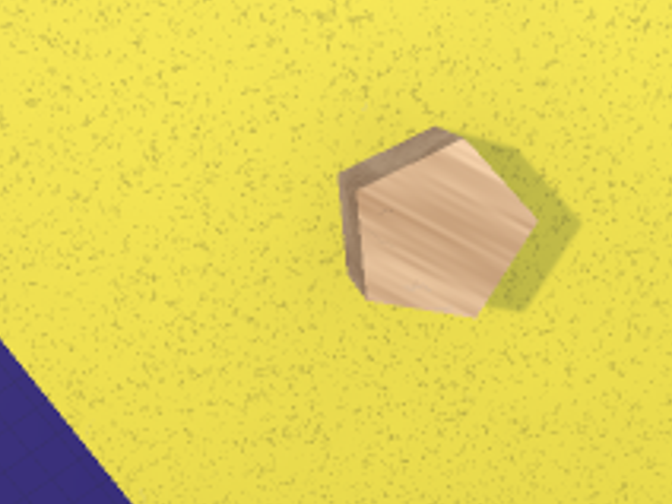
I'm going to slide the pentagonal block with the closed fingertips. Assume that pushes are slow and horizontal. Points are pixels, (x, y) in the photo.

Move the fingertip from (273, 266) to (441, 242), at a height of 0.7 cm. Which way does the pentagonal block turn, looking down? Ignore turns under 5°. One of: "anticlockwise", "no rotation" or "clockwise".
anticlockwise
